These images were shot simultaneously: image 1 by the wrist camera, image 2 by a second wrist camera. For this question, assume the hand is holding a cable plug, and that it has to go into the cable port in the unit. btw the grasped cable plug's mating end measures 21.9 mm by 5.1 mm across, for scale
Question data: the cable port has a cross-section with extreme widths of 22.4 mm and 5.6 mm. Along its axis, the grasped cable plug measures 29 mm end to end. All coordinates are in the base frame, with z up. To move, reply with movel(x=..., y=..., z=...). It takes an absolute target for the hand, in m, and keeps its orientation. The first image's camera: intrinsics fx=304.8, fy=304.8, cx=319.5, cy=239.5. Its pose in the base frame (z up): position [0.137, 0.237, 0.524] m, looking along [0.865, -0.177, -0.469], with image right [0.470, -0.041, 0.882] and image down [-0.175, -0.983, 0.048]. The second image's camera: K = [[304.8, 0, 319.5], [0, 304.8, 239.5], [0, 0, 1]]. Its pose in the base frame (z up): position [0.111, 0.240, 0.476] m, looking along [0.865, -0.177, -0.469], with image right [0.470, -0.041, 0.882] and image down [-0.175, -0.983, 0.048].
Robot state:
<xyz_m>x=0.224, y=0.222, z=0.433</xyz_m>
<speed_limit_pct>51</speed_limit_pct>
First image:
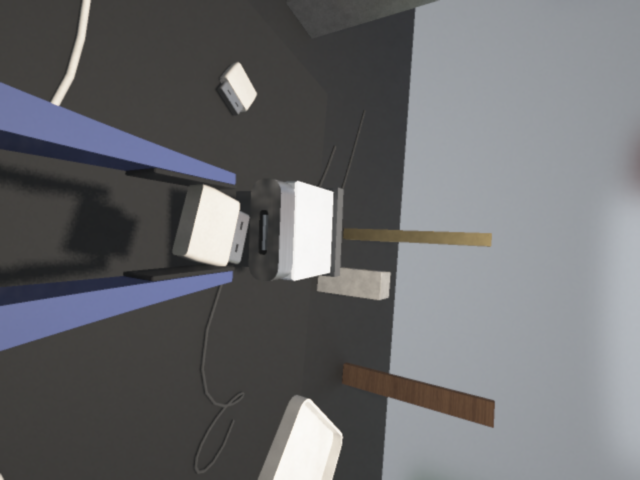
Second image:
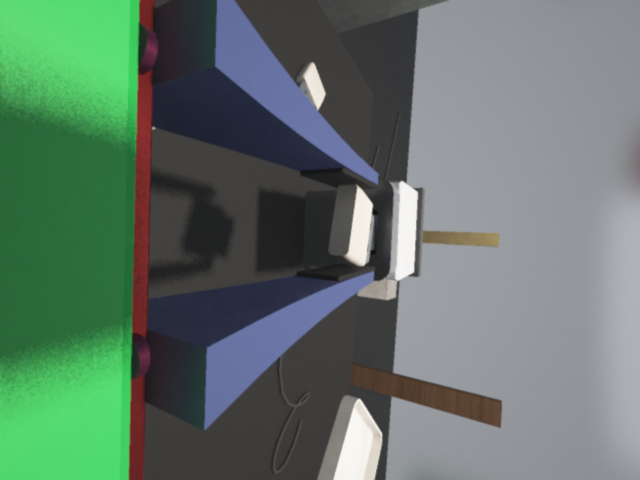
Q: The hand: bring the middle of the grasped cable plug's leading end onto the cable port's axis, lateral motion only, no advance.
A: movel(x=0.225, y=0.225, z=0.429)

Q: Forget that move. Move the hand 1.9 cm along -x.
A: movel(x=0.205, y=0.222, z=0.433)

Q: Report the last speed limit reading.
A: 51%
